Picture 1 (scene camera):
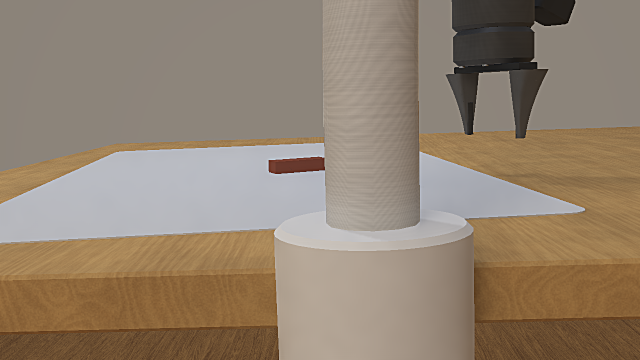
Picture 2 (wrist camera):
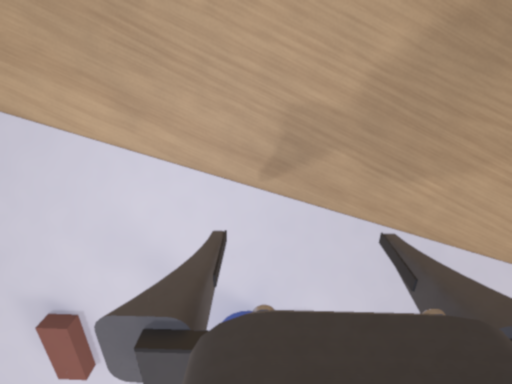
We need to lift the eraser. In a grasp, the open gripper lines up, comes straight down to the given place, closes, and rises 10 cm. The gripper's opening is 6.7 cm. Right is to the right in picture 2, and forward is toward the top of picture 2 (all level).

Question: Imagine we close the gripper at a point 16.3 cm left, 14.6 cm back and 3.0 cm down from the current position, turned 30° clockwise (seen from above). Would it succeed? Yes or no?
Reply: No
